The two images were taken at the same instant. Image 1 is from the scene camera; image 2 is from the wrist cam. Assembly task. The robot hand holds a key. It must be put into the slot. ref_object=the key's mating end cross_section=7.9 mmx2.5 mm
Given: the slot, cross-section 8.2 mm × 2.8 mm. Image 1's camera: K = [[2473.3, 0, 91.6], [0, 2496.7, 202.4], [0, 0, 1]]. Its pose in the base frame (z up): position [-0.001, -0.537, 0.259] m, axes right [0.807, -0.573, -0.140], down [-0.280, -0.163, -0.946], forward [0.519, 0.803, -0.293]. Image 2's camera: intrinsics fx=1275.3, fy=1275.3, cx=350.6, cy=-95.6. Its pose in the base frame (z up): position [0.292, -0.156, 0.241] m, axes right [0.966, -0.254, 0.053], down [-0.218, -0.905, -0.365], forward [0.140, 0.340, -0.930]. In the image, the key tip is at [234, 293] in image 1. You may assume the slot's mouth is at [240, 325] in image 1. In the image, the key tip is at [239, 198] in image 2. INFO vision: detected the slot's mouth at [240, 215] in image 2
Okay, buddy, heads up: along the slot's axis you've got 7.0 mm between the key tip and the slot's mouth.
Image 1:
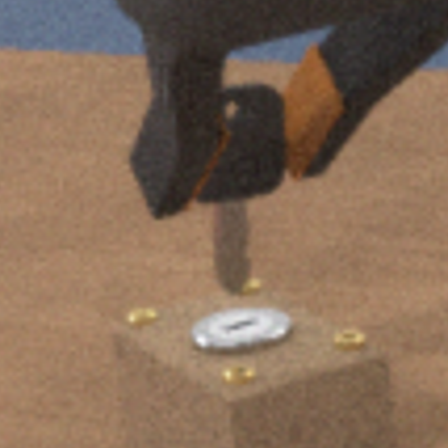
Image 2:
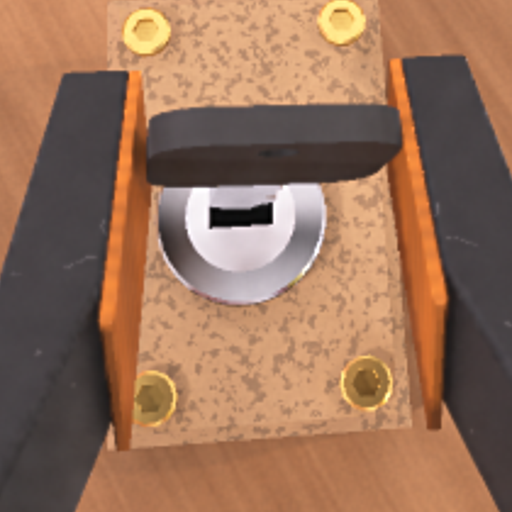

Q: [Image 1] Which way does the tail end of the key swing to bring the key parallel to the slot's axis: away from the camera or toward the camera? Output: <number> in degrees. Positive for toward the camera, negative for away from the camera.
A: 3
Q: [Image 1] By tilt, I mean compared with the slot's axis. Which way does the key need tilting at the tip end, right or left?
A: Right
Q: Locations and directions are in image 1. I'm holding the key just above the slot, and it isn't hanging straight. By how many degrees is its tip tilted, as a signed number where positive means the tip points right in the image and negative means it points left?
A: -6°
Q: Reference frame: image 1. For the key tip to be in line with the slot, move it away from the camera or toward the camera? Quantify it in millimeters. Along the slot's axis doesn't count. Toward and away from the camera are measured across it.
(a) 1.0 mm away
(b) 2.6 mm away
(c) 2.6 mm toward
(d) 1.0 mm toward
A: d
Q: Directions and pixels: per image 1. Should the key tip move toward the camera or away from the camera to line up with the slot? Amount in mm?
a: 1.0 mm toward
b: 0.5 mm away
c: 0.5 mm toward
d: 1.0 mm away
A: a
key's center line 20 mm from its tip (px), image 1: [232, 201]
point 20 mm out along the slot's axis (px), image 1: [228, 236]
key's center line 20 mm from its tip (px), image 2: [256, 170]
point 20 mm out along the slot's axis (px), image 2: [235, 190]
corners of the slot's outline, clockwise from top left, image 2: [207, 206], [272, 202], [273, 224], [208, 228]
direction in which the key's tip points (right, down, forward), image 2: [-0.17, 0.36, 0.92]
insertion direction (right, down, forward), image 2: [-0.05, 0.36, 0.93]
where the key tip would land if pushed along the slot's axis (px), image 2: [241, 206]
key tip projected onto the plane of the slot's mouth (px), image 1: [238, 323]
